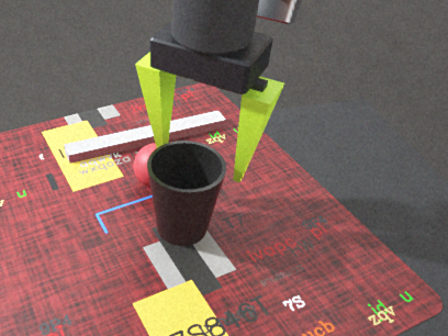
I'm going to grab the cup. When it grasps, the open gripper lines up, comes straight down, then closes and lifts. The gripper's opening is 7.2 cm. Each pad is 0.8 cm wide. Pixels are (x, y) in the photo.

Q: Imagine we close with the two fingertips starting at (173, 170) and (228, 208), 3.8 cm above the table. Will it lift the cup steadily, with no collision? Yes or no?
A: Yes
